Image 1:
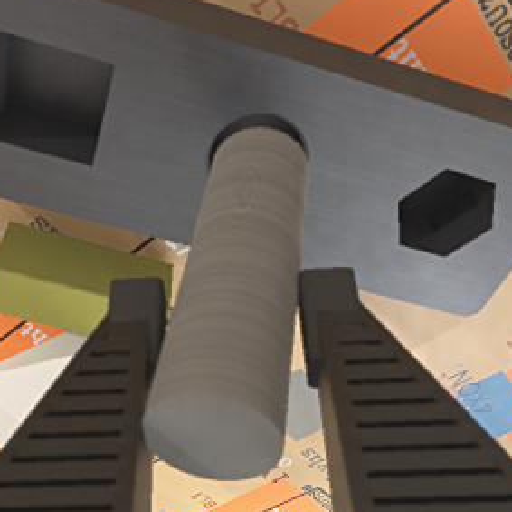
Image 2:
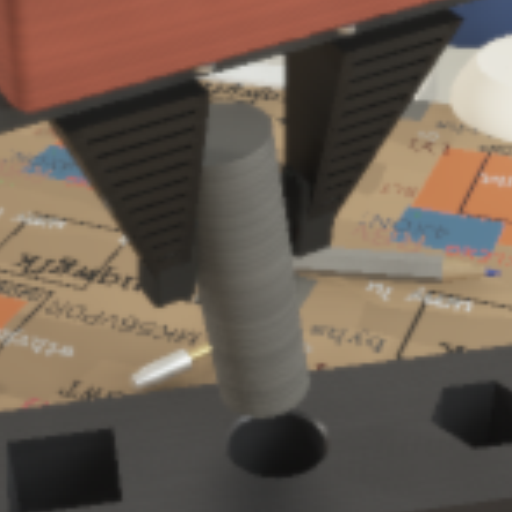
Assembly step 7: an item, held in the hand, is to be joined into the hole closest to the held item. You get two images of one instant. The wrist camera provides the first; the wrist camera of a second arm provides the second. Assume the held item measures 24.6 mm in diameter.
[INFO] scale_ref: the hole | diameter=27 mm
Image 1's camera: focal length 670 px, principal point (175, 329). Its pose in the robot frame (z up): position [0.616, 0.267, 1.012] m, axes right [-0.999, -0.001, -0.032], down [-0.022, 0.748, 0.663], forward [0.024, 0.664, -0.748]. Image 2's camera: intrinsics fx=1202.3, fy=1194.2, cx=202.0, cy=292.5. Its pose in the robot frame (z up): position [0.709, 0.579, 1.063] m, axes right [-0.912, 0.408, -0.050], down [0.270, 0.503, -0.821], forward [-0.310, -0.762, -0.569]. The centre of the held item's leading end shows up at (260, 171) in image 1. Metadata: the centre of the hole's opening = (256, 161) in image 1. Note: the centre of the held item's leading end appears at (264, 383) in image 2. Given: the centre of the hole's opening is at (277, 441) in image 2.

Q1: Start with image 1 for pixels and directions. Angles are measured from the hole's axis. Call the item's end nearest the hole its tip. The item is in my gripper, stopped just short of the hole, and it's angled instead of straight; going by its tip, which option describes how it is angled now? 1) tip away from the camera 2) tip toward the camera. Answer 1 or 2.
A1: 2
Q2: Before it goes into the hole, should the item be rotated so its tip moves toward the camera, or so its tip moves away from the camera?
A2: It should be rotated so its tip moves away from the camera.
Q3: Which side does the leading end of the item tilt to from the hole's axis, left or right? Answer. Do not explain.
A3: Right
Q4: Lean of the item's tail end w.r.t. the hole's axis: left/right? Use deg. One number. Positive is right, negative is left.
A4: -9
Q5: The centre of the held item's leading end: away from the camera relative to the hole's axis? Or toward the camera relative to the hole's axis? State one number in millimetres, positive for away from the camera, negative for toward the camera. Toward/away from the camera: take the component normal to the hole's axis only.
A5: -6
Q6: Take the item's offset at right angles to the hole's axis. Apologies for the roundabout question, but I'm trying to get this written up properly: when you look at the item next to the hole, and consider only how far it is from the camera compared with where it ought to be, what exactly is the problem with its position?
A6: It's too close to the camera
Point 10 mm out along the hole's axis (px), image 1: (259, 179)
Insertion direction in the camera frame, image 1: [0.03, -0.66, 0.75]
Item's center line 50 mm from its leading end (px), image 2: (238, 245)
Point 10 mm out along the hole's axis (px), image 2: (276, 414)
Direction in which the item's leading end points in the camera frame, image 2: [0.16, 0.73, 0.67]
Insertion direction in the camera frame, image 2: [0.05, 0.82, 0.57]
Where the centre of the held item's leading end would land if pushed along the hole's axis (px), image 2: (265, 429)
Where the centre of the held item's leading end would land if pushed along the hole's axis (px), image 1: (256, 142)
